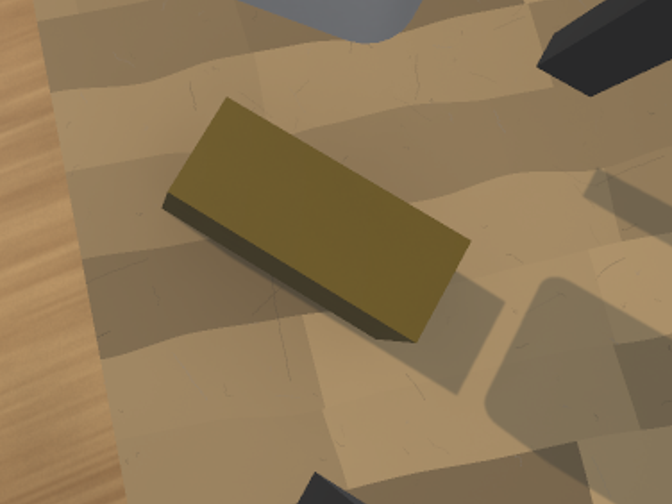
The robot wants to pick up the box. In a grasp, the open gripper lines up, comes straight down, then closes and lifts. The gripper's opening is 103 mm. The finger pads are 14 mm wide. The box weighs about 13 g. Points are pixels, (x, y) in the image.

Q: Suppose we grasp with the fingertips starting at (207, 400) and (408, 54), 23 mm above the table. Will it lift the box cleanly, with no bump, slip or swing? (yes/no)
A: yes
